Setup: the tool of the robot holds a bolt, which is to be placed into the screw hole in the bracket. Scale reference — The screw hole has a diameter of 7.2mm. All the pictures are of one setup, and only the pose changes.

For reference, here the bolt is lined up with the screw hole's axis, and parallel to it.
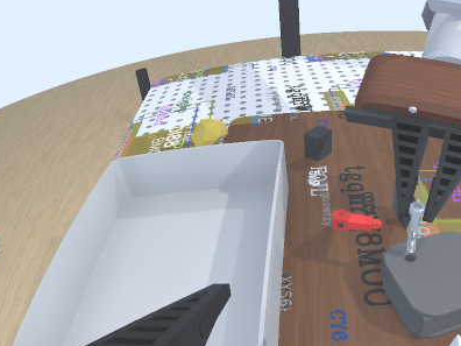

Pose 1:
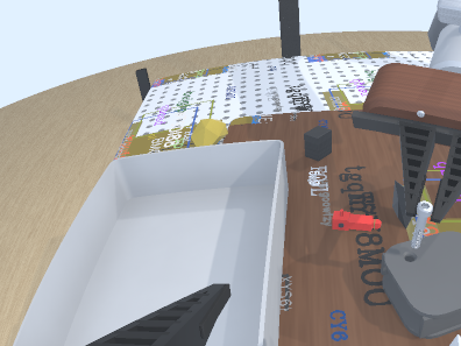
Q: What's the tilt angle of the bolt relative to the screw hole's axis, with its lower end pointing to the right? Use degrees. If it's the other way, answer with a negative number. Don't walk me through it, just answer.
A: -4

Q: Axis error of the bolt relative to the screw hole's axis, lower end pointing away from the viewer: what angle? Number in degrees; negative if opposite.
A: 7

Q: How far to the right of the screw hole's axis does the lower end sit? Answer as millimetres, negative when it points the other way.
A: 2
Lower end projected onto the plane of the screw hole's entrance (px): (413, 256)

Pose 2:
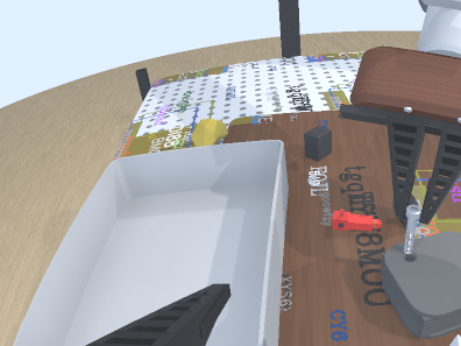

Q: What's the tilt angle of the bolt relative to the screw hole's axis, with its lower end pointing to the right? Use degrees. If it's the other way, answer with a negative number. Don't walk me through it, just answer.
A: 0

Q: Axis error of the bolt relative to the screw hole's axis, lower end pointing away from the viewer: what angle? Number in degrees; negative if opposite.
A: 0

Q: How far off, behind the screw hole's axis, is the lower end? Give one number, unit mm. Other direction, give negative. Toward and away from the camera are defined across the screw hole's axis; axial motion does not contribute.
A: 4

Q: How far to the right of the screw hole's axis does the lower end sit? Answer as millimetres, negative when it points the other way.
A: -2
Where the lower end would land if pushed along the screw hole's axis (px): (407, 251)

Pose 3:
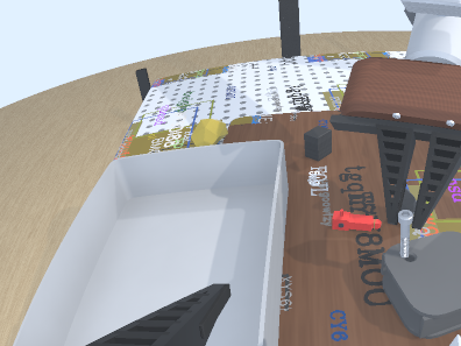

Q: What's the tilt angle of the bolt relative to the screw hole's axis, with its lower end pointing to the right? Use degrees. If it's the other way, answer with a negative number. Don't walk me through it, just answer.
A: 4

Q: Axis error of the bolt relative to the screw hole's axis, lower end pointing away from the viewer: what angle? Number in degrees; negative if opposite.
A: 4

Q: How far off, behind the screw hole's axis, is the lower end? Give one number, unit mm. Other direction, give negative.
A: 0

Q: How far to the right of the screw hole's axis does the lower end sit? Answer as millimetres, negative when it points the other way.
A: -4
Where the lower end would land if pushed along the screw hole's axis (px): (404, 255)

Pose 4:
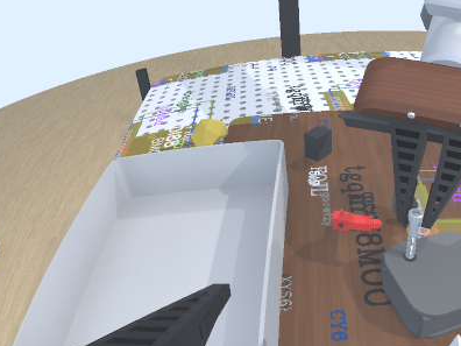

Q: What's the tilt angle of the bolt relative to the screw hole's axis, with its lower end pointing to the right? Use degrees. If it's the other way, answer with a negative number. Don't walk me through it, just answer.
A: 0

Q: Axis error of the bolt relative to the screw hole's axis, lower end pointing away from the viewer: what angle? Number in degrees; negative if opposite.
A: 0

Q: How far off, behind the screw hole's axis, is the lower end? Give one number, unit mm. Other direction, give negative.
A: 0

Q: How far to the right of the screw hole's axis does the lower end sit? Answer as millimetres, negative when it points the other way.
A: 0
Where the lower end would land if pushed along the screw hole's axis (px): (409, 256)

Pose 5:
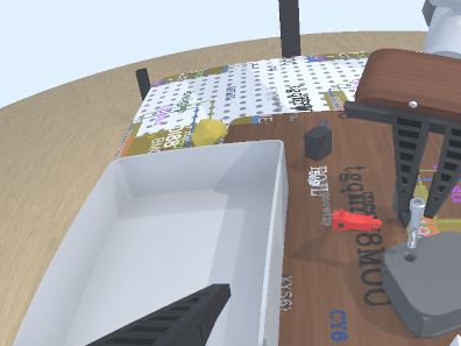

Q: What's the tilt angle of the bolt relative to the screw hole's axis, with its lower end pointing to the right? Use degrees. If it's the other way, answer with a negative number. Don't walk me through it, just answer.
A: 0

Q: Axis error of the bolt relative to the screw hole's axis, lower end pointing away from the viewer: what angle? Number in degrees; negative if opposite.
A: 2

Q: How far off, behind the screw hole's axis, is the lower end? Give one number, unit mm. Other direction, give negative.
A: 0

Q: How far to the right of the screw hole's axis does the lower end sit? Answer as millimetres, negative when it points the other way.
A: 0
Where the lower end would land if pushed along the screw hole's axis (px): (409, 257)

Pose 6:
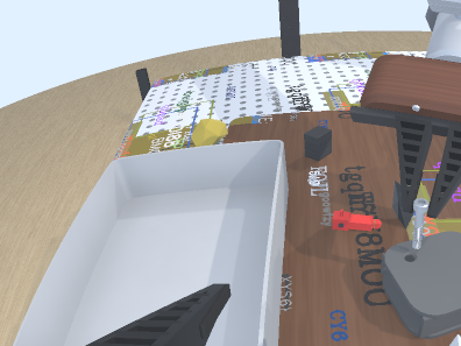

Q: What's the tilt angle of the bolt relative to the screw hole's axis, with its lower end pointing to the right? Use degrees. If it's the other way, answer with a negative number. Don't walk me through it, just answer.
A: 2

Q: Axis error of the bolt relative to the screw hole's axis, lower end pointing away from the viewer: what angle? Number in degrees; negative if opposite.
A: -1

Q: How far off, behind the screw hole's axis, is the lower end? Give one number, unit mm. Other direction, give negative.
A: 4

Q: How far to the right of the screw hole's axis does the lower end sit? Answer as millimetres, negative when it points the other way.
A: 3
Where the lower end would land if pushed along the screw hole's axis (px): (415, 253)

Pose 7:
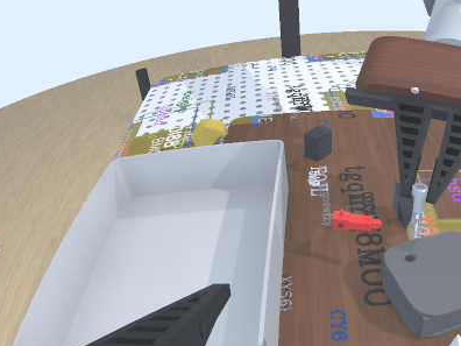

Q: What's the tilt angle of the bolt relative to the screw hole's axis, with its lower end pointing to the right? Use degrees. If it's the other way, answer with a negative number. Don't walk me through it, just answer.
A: 2

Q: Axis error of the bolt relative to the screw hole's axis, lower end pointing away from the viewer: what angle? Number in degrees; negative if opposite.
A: -2

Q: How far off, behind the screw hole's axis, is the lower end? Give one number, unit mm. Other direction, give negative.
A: 1

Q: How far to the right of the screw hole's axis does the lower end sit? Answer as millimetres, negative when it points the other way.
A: 1
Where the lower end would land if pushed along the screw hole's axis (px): (411, 255)
